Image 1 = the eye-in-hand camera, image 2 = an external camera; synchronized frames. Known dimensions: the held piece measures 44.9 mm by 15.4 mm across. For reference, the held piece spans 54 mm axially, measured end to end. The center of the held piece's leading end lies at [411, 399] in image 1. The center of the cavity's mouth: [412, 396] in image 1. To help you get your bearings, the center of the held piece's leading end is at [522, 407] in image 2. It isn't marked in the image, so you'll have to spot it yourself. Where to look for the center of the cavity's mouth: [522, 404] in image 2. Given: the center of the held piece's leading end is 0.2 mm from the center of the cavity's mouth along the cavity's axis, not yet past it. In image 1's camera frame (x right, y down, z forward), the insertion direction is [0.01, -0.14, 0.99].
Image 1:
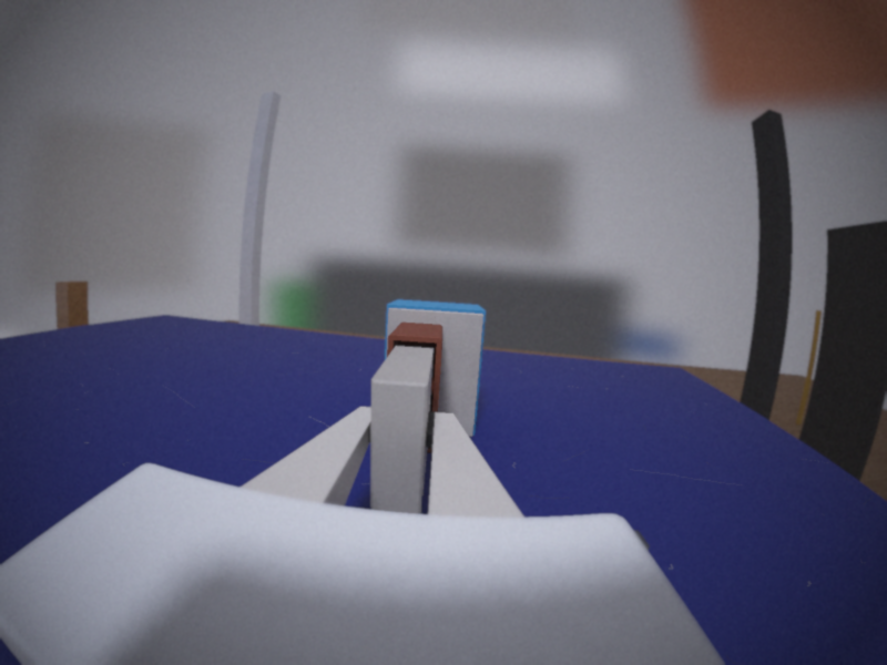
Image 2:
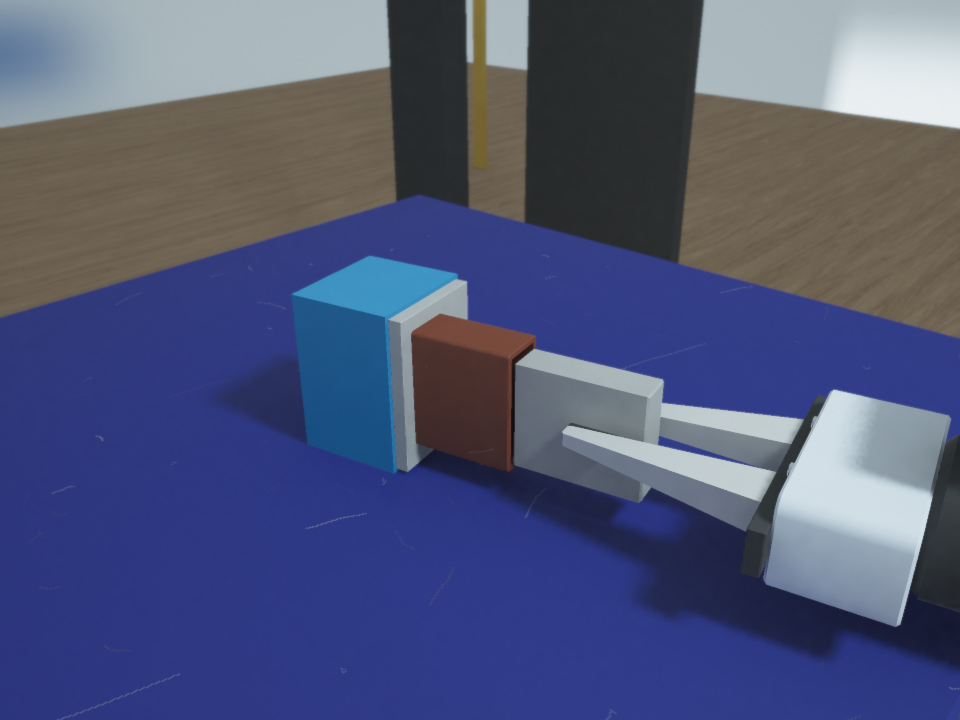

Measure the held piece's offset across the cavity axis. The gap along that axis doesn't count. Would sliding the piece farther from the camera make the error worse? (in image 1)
Yes

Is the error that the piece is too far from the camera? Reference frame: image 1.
Yes
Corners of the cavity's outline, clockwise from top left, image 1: [393, 339], [436, 342], [430, 448], [389, 445]
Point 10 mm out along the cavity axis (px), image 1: [410, 404]
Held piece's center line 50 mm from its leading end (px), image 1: [398, 451]
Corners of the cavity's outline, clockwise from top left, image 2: [511, 359], [533, 341], [531, 445], [510, 466]
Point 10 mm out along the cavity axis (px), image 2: [544, 411]
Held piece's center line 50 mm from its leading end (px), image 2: [642, 439]
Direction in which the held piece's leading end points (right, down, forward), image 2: [-0.87, -0.22, 0.45]
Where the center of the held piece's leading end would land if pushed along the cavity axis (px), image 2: [522, 407]
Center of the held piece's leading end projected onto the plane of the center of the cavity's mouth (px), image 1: [411, 399]
